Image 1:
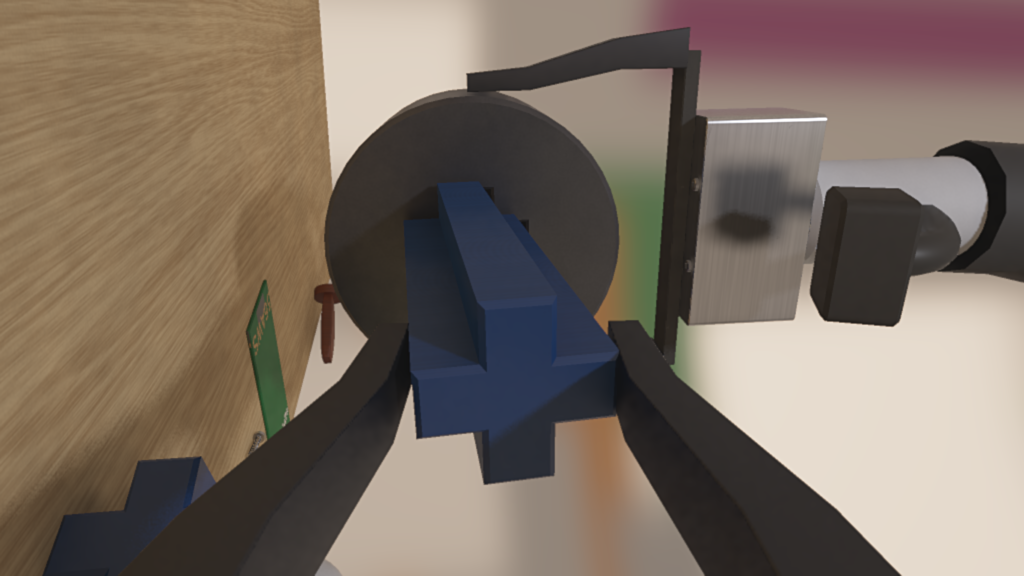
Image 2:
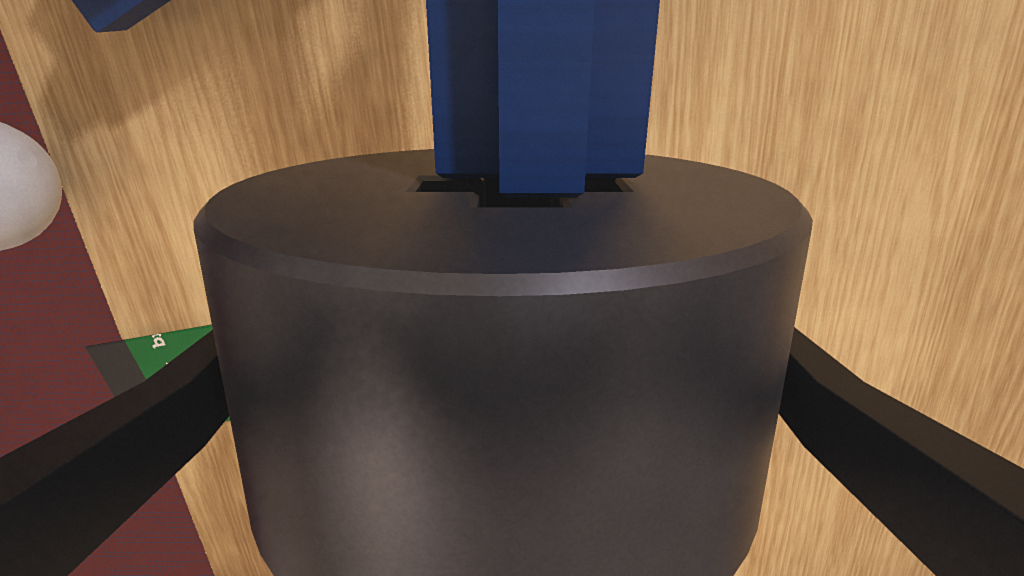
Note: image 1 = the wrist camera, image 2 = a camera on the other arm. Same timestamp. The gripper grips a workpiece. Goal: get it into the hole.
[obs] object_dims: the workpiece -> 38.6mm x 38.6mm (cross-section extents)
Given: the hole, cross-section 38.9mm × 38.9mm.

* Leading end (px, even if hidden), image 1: (460, 235)
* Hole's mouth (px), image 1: (472, 244)
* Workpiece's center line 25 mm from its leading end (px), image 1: (467, 256)
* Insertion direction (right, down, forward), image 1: [-0.09, -0.35, 0.93]
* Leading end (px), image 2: (537, 169)
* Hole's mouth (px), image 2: (519, 183)
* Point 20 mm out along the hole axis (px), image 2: (519, 72)
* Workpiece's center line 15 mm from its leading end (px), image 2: (539, 90)
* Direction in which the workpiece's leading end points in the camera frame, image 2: [0.00, 0.90, 0.44]
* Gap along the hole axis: 2 mm
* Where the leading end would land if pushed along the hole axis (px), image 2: (537, 178)
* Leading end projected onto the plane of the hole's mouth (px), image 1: (460, 234)
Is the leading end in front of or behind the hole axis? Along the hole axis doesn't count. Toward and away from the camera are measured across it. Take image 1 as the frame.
In front
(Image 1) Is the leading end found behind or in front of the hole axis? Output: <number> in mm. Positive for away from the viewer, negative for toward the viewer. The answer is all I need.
-4
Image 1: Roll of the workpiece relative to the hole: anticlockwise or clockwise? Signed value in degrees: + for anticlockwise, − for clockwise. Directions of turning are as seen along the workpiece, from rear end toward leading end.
0
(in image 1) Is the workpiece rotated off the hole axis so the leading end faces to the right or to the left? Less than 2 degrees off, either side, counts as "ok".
Left
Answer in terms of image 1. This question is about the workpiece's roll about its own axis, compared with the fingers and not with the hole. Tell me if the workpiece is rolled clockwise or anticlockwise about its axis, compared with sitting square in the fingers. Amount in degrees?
0 degrees
